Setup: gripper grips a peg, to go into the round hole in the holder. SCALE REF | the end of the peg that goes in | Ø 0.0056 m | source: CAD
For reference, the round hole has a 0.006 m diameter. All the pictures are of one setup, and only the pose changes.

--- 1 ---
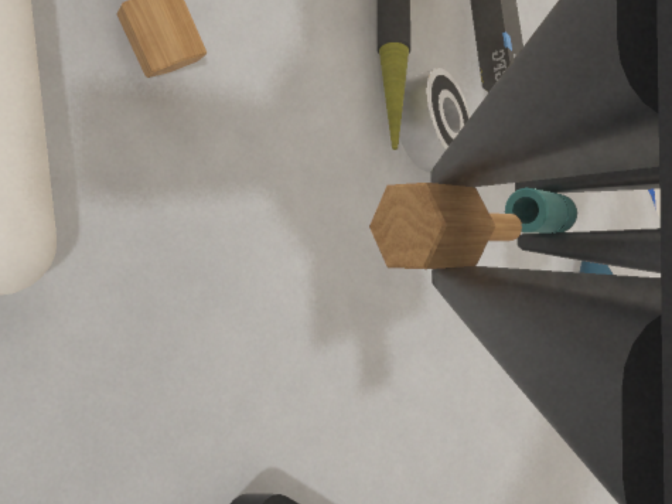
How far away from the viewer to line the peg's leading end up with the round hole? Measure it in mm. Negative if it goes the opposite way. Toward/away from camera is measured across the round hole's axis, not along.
0.0
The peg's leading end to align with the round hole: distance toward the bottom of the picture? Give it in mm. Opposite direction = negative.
-3.9
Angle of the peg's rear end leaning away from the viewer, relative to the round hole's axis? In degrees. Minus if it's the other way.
8
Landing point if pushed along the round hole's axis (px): (524, 227)

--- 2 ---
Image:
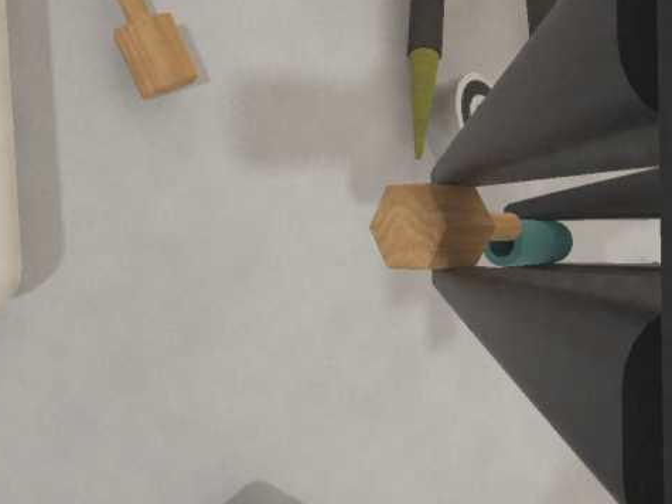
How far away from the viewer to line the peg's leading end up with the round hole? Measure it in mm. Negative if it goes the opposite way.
2.1
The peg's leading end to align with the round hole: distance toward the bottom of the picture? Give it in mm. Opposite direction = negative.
3.4
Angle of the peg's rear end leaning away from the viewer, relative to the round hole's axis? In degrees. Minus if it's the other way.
0
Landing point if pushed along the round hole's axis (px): (509, 226)

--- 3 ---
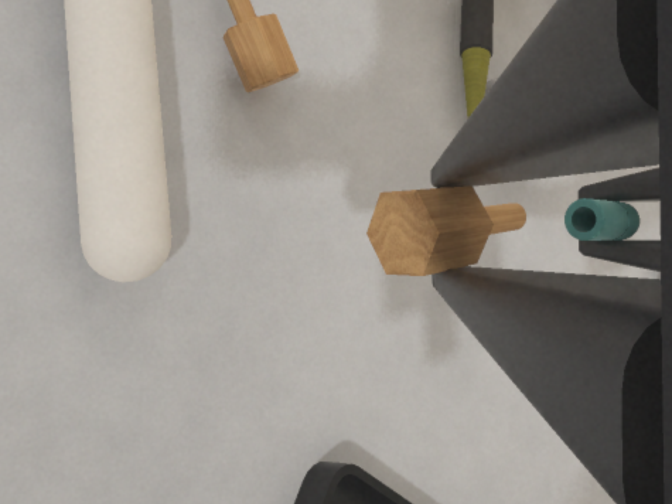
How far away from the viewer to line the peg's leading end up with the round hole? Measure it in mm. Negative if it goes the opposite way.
-3.8
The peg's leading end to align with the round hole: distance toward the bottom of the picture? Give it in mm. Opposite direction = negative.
0.0
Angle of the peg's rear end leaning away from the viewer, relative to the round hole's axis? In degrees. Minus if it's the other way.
4
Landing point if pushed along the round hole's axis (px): (568, 218)

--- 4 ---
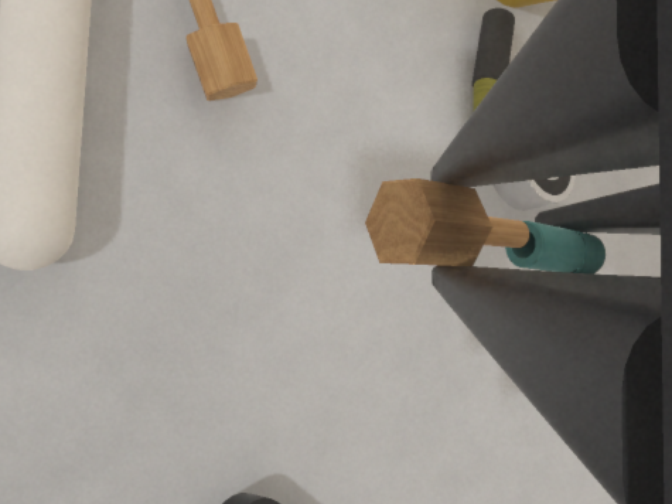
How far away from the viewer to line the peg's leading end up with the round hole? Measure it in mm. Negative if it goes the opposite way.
0.6
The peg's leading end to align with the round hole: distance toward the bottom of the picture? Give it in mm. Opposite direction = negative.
1.8
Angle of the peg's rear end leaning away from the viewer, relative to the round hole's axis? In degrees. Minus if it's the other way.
-3
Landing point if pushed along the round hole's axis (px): (527, 236)

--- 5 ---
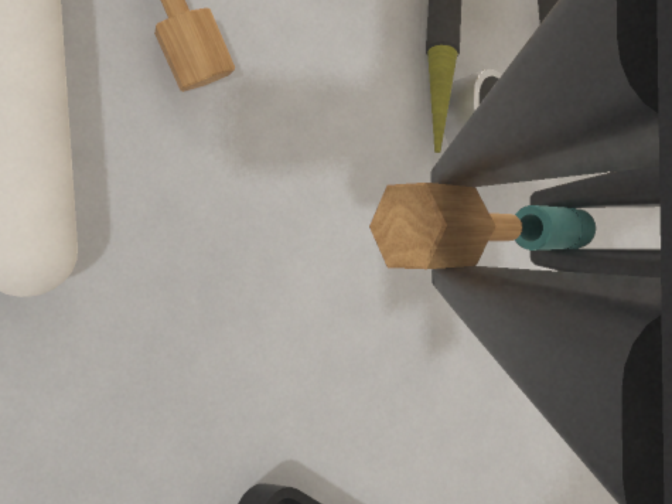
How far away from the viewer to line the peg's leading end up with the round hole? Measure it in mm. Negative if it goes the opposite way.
0.0
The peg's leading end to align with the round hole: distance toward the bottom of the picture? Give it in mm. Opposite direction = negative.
0.0
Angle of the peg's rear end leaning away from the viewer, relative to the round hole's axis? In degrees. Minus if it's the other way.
0
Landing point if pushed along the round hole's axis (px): (530, 227)

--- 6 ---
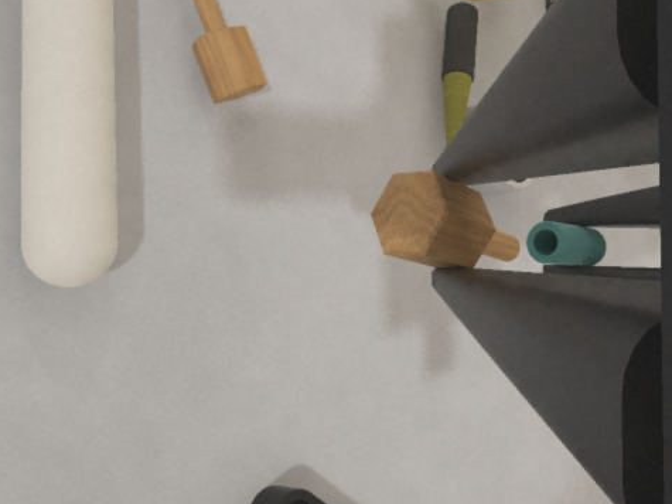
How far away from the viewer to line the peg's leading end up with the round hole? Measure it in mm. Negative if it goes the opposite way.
0.4
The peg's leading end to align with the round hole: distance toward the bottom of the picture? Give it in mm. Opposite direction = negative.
-2.1
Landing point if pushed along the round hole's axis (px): (546, 251)

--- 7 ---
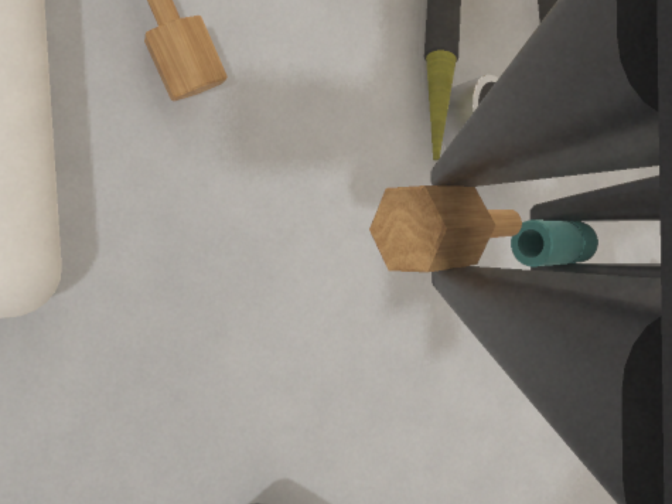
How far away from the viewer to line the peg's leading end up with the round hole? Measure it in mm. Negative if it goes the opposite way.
-2.0
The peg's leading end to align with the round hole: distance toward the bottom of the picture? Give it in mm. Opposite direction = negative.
4.3
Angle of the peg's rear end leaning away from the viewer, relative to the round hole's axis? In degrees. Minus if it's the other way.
0
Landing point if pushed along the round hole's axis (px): (522, 223)

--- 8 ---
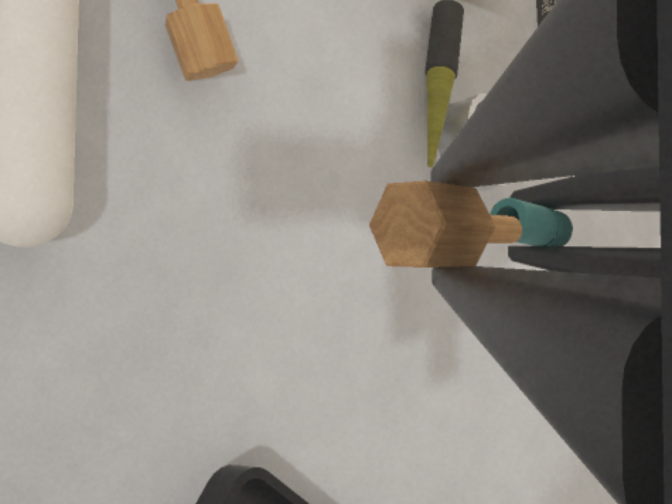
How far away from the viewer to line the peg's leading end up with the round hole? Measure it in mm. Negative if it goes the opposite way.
7.6
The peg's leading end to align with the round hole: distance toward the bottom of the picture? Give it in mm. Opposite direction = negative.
-2.2
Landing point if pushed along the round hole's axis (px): (534, 235)
